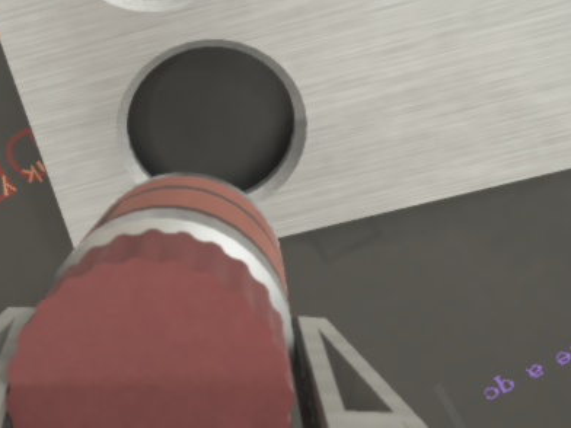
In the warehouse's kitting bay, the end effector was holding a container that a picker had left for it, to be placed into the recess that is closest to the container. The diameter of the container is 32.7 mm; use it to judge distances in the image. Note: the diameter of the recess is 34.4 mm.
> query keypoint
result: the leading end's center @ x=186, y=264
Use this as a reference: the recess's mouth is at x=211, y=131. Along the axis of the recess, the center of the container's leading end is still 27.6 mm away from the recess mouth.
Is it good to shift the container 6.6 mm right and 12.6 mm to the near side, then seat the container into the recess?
Not yet. Swing the container's rear end 5° right and 16° to the far side, pivoting on its leading end. Then make that move, and push it straight in.

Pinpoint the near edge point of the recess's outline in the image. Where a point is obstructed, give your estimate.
x=206, y=49

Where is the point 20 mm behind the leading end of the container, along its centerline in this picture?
x=174, y=306

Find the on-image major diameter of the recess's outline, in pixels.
171

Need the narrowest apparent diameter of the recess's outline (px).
157

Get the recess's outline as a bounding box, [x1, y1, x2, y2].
[126, 50, 296, 206]

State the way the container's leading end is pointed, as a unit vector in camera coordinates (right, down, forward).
[0.08, -0.05, 1.00]

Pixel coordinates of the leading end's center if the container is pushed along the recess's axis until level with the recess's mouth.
x=183, y=190
